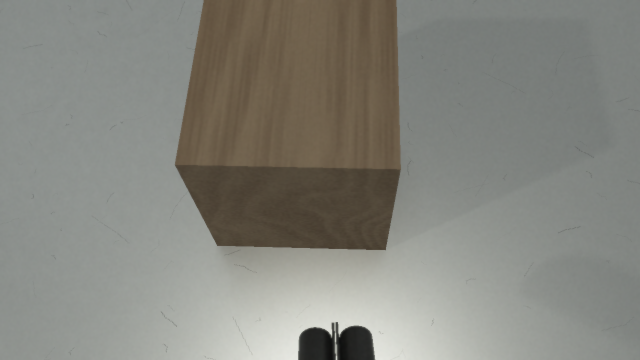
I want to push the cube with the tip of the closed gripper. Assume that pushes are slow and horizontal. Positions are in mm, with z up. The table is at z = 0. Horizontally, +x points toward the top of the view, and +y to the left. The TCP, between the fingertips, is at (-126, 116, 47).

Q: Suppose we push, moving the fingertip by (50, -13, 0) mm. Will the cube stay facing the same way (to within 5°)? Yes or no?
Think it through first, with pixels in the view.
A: The push goes from (335, 341) to (381, 149).
In the view, it goes mostly up.
The center of mass is at (300, 131). Projected to the push's height, it's at (295, 94).
The push's line passes right of the center of mass.
Pushing up, right of the center of mass, turns it counterclockwise.
Answer: No
